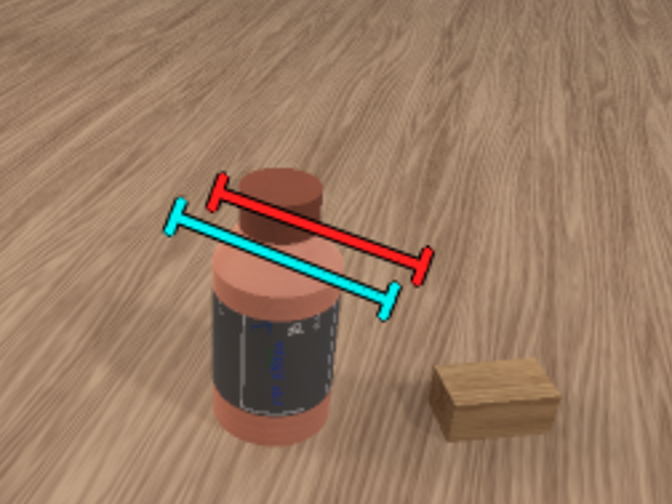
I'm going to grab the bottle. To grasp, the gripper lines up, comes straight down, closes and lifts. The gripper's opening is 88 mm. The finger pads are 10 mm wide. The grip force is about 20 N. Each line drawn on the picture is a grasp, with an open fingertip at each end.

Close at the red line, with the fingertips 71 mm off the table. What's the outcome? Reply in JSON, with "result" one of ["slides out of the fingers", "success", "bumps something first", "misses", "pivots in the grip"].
{"result": "slides out of the fingers"}
